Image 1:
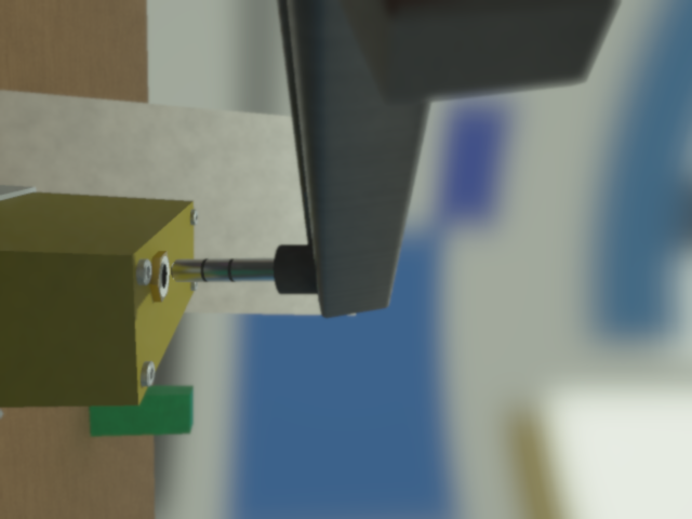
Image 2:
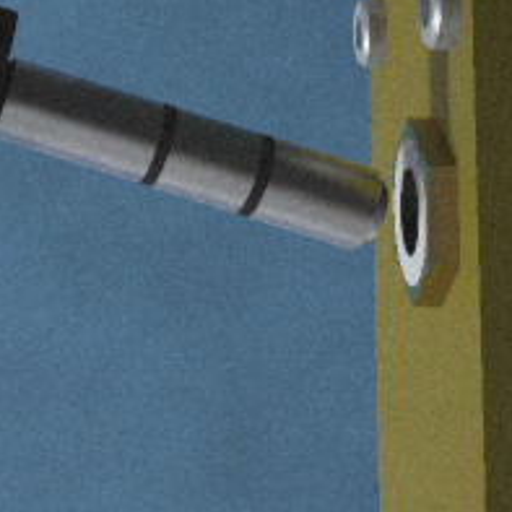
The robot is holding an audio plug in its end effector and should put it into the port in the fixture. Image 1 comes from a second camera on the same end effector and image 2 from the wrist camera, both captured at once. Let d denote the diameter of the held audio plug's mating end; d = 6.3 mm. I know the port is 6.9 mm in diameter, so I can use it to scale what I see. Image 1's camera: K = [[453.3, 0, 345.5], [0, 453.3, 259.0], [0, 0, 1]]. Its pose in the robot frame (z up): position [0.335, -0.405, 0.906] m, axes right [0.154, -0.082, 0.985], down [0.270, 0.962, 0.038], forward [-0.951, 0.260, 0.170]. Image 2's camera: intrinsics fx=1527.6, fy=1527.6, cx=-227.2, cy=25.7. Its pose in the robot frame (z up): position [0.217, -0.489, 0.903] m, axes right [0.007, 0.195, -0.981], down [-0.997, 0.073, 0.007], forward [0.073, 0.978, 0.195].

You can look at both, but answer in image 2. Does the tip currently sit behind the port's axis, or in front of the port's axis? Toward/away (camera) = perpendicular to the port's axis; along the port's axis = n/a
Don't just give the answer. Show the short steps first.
Image 2: tip at x=375, y=213, port at x=409, y=211
Image 1: tip at x=174, y=270, port at x=164, y=276
Let g be the gap along the axis, d the offset away from image 2's camera, and s the offset downward in image 2
s ≈ 0.1 mm
In image 2 it looks 2.4 mm out along the axis: 0.98 g + 0.2 d = 2.4
In image 1 it looks -1.6 mm across the axis (down is positive): 0.94 d - 0.35 s = -1.6
Solving: g = 2.8 mm, d = -1.7 mm
Answer: in front

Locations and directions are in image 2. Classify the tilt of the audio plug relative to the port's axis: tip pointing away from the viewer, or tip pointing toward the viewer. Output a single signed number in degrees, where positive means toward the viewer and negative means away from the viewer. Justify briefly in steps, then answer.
If it were straight, the audio plug would be seen about 80° from end-on
It's seen about 72° from end-on
Its back end leans 80 - 72 = 8° toward the viewer, so its tip points away from the viewer
Answer: -8

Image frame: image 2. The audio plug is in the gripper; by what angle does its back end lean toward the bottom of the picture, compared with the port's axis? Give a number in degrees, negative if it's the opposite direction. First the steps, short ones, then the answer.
Tip at x=375, y=213
20 mm back along its center line: x=117, y=132
If it were straight, that would be at x=103, y=208
The difference has a component of 75.6 px toward the top of the picture
At about 13.05 px/mm, that's 75.6 / 13.05 = 5.8 mm
Its back end leans asin(5.8 / 20) = 17° that way, so its tip points toward the bottom of the picture
Answer: -17

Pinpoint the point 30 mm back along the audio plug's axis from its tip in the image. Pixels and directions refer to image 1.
x=281, y=269

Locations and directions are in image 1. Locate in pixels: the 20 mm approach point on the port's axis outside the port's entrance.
x=239, y=278

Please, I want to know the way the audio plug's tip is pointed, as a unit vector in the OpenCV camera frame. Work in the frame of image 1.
[-0.99, 0.01, 0.16]

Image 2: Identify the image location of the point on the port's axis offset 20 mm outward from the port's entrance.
x=139, y=207

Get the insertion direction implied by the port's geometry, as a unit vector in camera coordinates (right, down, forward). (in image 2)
[0.98, -0.01, -0.19]

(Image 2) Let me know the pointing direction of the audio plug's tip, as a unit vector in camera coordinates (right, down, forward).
[0.95, 0.30, -0.07]

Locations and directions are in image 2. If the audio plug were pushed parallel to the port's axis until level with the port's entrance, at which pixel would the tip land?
x=414, y=213

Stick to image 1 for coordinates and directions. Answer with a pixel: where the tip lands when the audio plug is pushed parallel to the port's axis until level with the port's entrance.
x=164, y=270
